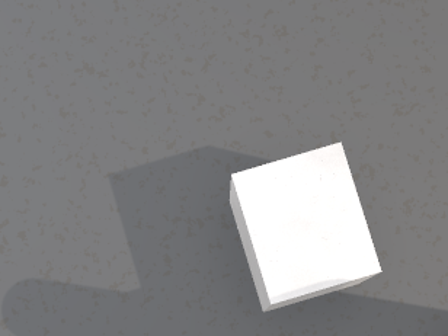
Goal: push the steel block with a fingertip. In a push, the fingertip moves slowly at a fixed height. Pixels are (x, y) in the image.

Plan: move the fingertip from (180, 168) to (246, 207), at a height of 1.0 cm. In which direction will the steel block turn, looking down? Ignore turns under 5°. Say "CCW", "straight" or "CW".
straight
